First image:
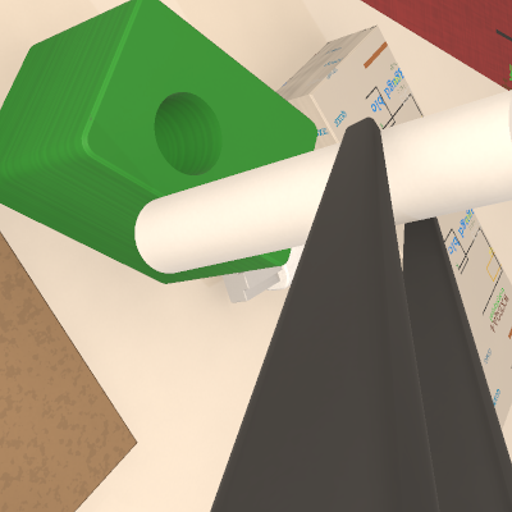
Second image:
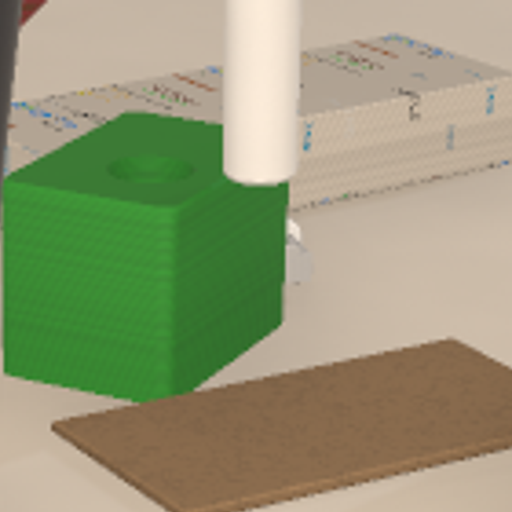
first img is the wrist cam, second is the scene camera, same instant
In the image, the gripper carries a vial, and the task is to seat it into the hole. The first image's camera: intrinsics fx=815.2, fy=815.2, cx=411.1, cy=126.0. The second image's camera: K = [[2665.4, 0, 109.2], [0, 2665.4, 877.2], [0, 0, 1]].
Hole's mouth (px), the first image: (189, 133)
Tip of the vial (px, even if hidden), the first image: (165, 235)
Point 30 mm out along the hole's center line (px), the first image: (288, 103)
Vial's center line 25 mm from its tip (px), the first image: (246, 214)
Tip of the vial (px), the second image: (259, 173)
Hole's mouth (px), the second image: (150, 169)
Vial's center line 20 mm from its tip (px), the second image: (261, 78)
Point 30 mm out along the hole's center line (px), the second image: (153, 25)
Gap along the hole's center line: 2.9 mm
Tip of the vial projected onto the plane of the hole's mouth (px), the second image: (259, 187)
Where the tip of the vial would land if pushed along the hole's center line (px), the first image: (156, 237)
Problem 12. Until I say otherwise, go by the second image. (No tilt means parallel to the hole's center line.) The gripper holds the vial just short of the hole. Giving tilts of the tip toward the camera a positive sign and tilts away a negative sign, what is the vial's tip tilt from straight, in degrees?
-3°
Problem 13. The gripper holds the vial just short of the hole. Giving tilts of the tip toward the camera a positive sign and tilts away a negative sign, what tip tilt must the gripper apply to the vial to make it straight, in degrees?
+3°
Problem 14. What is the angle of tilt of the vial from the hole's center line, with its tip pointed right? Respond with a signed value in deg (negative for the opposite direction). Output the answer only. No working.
1
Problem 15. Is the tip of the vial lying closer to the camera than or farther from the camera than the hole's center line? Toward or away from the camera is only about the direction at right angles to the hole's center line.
Closer
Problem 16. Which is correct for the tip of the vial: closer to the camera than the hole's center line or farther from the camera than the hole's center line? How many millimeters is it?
10.7 mm closer
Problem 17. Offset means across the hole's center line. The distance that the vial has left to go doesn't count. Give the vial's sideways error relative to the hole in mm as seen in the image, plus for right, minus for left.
+23.0 mm
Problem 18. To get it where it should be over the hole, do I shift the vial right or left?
left
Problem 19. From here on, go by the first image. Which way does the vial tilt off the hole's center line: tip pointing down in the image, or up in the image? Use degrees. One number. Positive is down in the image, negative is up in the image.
2
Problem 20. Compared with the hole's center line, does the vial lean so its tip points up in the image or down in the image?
Down
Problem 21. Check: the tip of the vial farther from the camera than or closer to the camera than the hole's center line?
Closer
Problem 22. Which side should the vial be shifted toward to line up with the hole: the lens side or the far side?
the far side
